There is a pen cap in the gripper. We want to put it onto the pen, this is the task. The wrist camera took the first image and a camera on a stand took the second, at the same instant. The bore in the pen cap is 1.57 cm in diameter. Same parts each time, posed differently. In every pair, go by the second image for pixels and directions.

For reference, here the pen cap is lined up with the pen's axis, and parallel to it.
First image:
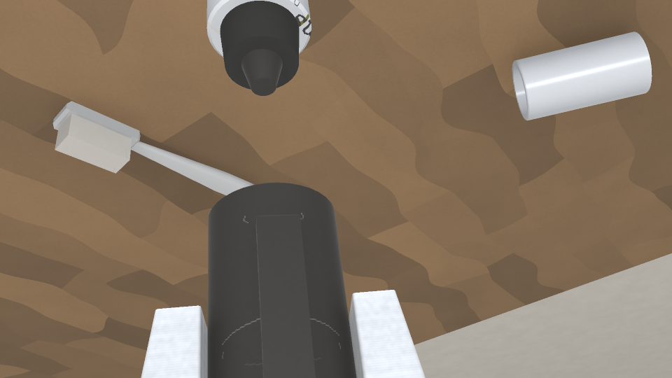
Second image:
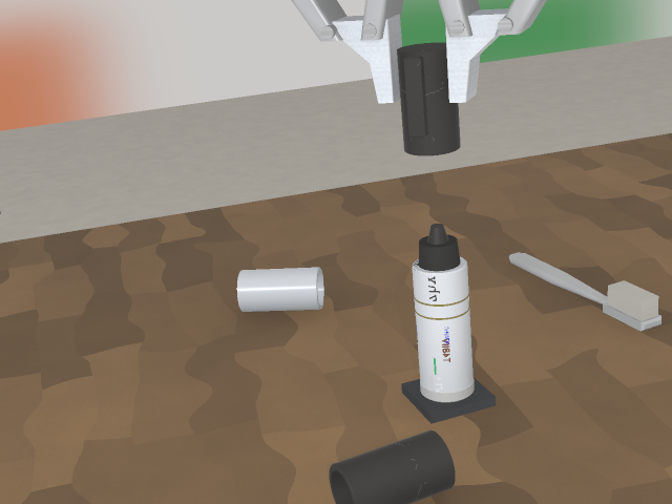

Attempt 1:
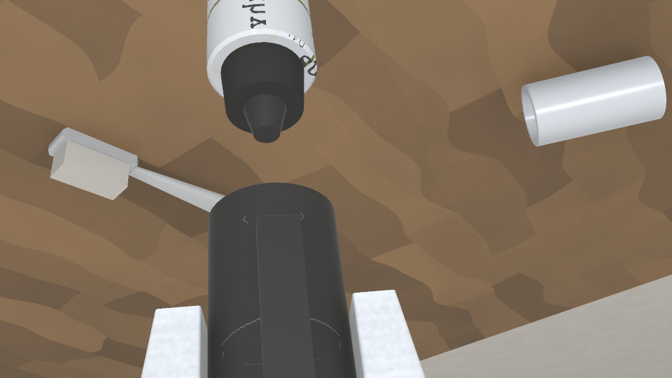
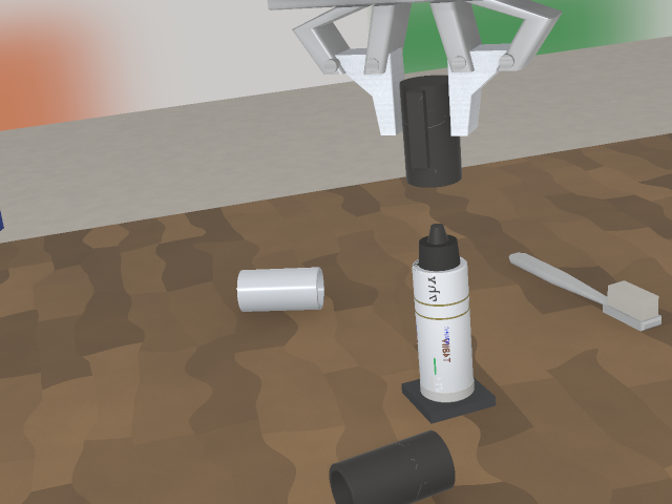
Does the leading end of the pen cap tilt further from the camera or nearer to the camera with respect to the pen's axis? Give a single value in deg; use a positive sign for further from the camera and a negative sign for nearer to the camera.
0

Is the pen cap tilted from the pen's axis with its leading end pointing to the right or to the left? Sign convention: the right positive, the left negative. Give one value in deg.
0
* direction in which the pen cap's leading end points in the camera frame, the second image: [0.10, 0.93, 0.35]

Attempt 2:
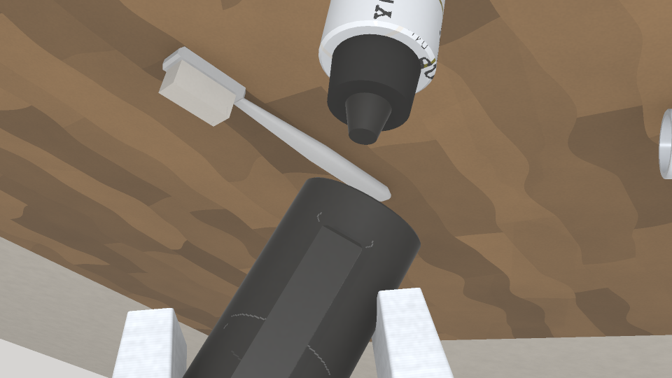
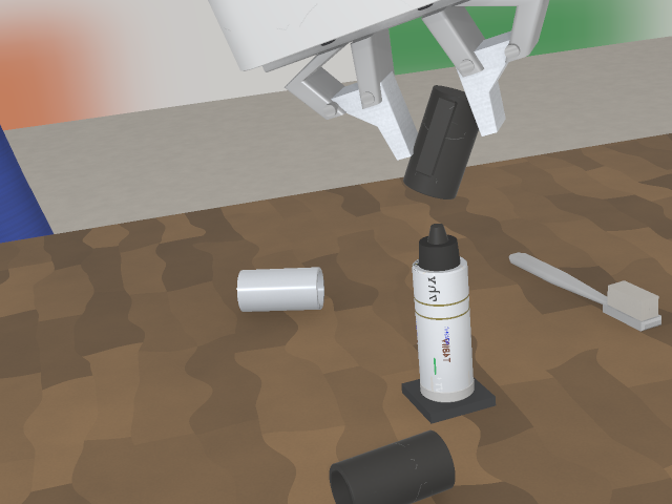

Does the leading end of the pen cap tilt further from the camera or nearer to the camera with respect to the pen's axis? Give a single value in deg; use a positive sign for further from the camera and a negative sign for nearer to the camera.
-2

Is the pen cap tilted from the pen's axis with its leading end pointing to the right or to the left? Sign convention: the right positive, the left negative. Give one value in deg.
-21
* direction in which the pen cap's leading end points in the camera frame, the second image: [-0.27, 0.90, 0.33]

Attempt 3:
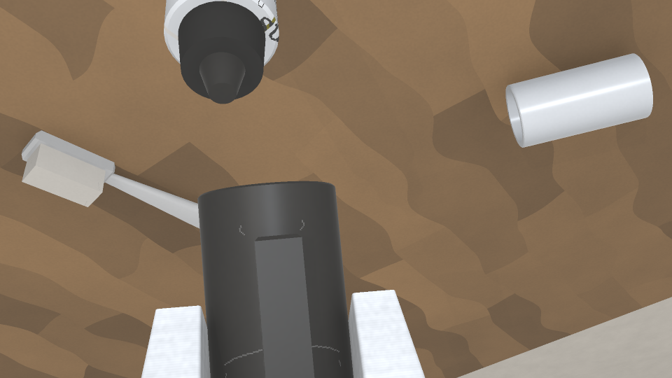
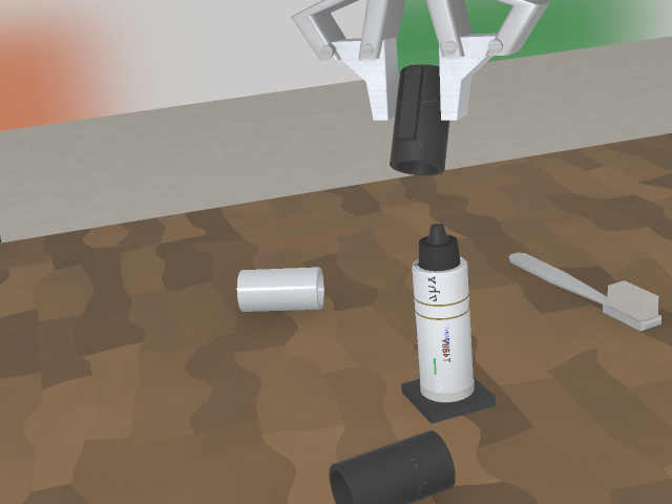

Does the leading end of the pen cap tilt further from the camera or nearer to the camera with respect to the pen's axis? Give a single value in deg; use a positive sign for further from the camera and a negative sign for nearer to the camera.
-32

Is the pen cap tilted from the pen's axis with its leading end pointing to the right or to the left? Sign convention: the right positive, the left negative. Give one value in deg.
-9
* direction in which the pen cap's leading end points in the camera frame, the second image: [-0.12, 0.98, -0.18]

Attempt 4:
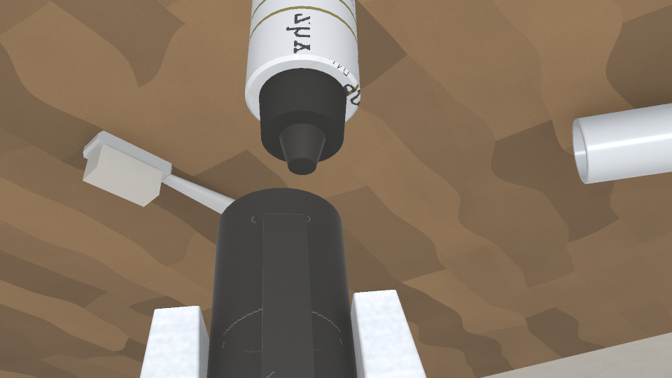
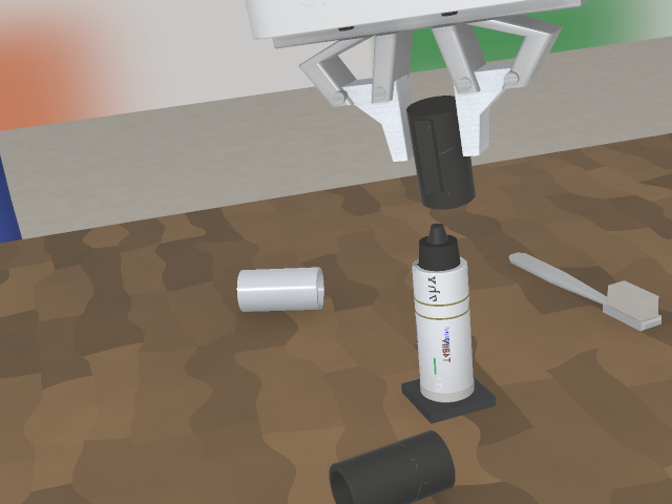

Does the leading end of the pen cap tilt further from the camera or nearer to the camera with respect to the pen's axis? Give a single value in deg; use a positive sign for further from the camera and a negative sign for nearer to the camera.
6

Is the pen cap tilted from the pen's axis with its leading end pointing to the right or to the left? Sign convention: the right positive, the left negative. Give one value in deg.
5
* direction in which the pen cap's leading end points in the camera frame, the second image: [0.19, 0.88, 0.44]

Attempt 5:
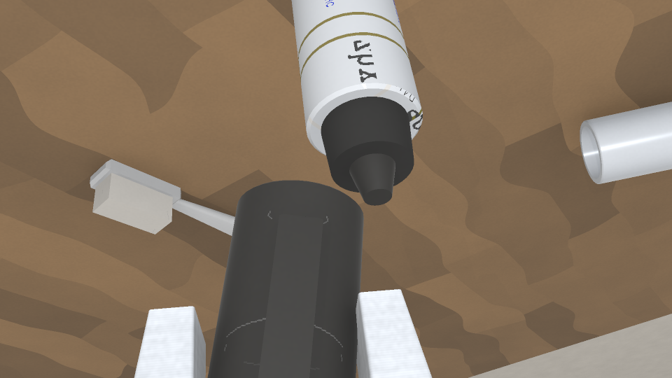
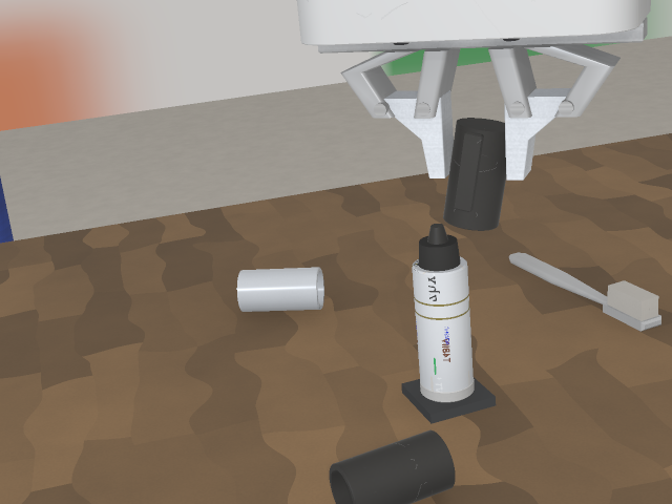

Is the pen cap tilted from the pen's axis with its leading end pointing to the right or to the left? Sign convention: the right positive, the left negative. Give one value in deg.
-11
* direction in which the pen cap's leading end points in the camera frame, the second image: [-0.09, 0.93, 0.35]
